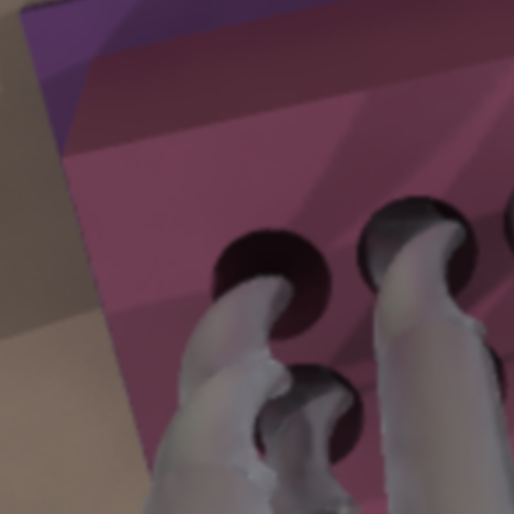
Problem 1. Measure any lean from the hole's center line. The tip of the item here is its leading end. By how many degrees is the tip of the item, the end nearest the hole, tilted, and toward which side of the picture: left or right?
2.5° to the right

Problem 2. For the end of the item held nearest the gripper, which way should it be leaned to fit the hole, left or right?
right

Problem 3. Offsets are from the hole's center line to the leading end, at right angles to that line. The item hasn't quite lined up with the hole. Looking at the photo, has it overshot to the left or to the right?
It has overshot to the left.

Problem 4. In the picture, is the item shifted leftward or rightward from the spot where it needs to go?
It's shifted leftward.

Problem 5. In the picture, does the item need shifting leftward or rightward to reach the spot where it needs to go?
It needs shifting rightward.

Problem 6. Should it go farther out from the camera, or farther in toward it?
Farther in toward the camera, 2.3 mm.

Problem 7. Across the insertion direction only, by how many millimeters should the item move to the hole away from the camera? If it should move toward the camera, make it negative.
-2.3 mm

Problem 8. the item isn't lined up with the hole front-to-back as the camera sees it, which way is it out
back, away from the camera

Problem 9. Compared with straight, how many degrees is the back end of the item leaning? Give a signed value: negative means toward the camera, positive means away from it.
-4.8°

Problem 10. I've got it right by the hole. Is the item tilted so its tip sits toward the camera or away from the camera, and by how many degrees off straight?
Tip away from the camera, 4.8°

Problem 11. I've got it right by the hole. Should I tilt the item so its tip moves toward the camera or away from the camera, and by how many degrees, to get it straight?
Tip toward the camera, 4.8°
